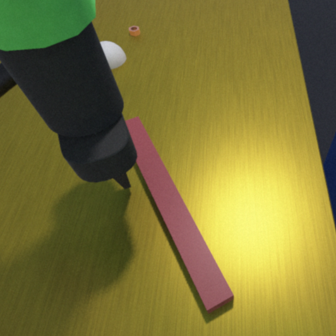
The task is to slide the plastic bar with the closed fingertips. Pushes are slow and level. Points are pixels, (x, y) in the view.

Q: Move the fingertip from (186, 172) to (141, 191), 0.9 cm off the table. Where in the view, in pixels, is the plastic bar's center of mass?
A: (167, 197)

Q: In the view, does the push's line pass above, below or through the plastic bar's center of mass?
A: Above it

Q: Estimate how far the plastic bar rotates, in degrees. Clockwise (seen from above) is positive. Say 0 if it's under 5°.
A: -17
